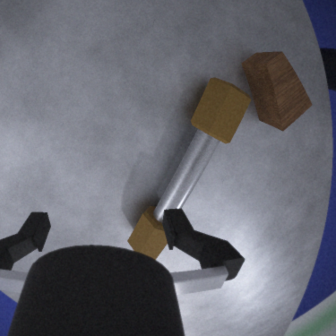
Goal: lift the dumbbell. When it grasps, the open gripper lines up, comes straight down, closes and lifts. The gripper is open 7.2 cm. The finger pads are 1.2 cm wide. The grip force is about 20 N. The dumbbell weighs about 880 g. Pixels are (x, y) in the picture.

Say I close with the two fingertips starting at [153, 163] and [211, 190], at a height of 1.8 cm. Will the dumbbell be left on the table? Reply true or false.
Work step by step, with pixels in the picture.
Way in: clear.
The fingers overlap it by 1.4 cm from their tips.
Width at the pads: 2.4 cm
Once gripped, the pads press on it head-on.
Weight: about 880 g
Center of mass: [185, 178], 0.0 cm horizontally from the middle of where it's gripped
The pads can hold that.
Answer: false
